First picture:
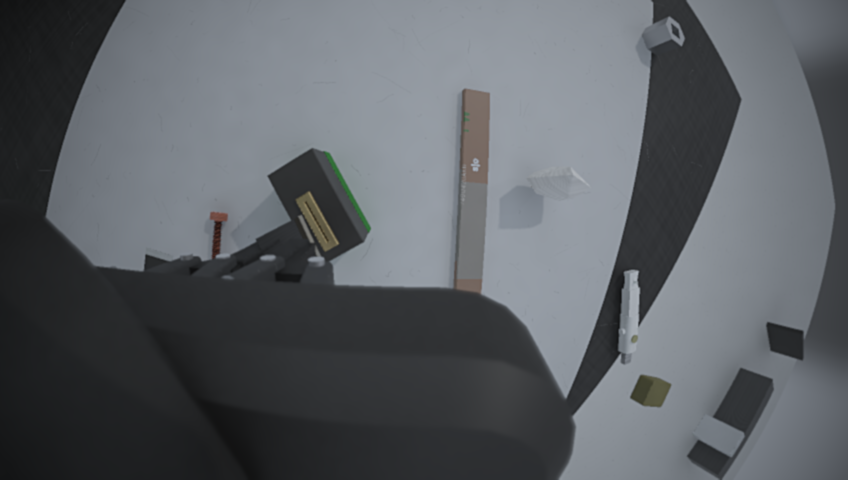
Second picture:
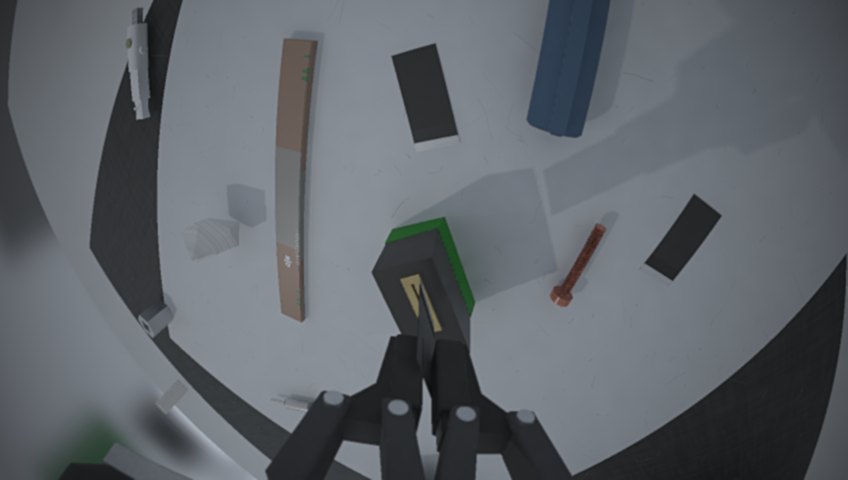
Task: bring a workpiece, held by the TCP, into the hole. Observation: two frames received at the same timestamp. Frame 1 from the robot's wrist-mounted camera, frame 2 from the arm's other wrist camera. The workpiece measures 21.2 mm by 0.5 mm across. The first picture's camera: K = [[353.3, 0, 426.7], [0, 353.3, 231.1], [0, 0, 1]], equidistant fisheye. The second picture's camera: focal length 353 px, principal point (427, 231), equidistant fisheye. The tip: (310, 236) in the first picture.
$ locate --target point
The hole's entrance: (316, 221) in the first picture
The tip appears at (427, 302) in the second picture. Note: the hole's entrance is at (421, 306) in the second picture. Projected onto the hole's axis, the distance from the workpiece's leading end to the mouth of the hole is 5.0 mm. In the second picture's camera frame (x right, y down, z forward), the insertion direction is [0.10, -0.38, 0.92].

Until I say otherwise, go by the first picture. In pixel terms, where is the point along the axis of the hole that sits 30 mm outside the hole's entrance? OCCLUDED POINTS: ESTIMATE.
(300, 231)

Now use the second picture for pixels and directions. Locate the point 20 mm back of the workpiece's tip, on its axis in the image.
(427, 332)

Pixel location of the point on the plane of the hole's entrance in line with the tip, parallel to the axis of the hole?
(428, 295)

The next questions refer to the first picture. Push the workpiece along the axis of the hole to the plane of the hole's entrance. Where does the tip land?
(313, 234)

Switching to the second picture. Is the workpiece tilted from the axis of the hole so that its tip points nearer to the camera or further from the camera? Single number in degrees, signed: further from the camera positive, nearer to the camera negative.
3

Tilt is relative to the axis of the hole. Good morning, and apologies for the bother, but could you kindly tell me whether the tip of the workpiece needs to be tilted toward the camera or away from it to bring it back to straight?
Toward

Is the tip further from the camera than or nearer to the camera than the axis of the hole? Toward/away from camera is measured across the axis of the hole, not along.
nearer

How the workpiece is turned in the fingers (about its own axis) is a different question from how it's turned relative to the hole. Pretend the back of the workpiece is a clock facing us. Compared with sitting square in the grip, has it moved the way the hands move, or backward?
It has moved backward, 23°.

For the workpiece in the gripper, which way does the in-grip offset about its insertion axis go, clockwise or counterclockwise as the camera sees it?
counterclockwise

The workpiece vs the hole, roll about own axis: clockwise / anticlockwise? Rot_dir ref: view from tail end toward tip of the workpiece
clockwise
